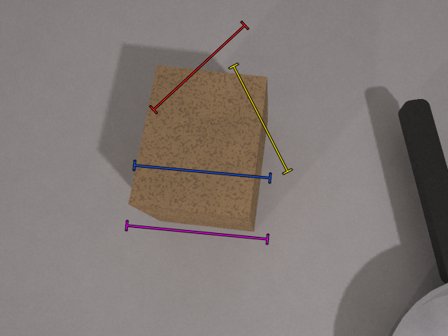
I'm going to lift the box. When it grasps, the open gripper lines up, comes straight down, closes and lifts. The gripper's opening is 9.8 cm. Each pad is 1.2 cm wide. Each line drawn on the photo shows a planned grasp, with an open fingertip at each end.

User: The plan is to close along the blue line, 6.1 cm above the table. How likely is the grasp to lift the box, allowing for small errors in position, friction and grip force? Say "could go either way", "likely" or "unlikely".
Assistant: likely
